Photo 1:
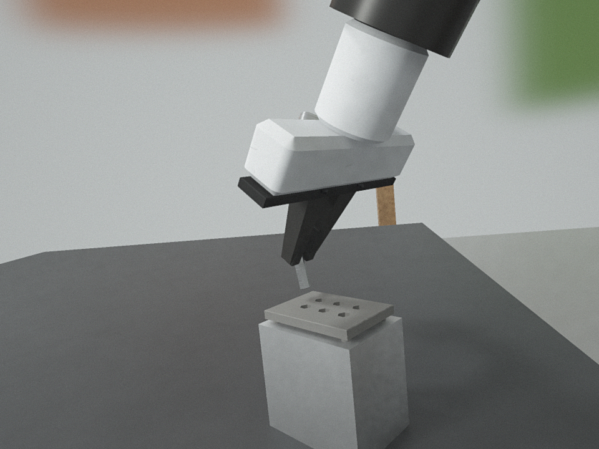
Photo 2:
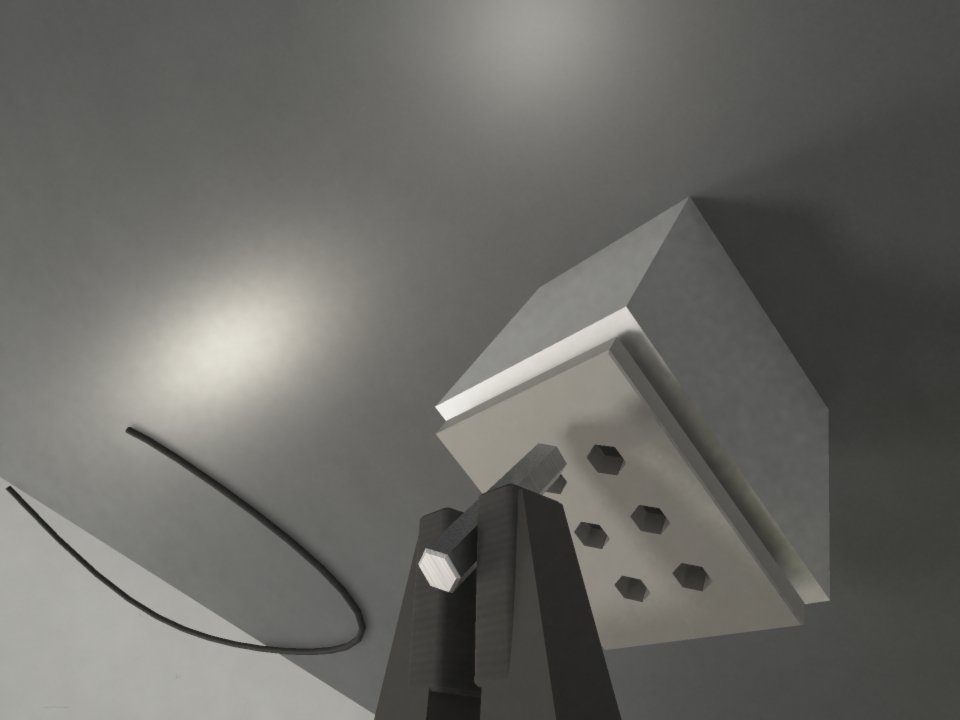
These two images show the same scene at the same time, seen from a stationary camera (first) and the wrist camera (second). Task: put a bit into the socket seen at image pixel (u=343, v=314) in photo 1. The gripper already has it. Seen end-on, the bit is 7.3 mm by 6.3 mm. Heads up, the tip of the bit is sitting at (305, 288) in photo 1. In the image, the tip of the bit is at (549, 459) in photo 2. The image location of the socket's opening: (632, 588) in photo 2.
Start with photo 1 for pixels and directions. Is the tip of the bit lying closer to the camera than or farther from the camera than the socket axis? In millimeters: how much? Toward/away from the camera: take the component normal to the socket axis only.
Farther, 33.4 mm
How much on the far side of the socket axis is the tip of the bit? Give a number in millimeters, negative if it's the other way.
+33.4
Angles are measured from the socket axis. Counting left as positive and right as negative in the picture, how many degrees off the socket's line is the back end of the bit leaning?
8°
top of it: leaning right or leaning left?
left
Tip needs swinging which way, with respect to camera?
Away from the camera.
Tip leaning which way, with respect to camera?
Toward the camera.
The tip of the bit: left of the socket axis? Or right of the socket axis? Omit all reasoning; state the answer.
Left
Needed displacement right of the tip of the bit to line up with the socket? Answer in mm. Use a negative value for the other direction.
+22.1
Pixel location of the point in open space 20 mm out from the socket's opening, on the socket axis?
(341, 281)
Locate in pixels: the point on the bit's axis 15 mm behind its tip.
(300, 266)
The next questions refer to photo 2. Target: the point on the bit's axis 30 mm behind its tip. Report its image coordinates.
(460, 549)
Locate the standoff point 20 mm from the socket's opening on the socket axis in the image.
(607, 669)
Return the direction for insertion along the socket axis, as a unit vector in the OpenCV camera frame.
[0.43, -0.47, 0.77]
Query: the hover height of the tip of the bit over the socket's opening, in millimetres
8.2 mm
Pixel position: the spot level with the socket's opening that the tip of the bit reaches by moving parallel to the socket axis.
(563, 433)
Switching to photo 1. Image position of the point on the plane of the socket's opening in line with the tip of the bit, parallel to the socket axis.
(306, 300)
